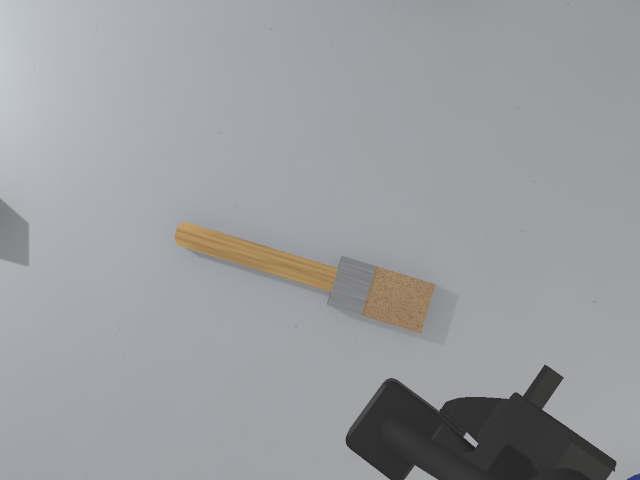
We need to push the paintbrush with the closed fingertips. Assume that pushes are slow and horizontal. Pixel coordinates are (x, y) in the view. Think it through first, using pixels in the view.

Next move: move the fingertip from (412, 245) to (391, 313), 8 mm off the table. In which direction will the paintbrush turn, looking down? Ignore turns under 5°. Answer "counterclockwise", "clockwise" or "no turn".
Center of mass: (323, 276)
Looking along the push, its line passes 55 mm left of the center of mass.
Pushing on the left turns it clockwise.
Answer: clockwise
